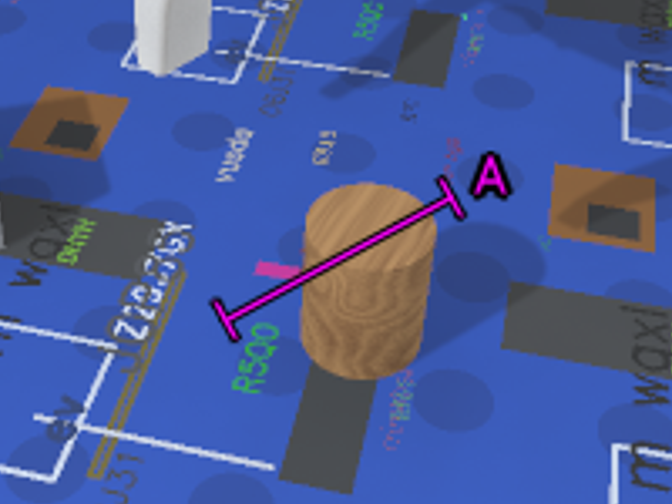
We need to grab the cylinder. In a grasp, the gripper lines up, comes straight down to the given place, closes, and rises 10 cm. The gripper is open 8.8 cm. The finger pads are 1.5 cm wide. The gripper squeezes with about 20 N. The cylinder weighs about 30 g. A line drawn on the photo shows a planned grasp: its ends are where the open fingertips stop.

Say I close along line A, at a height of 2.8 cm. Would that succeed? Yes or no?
Yes
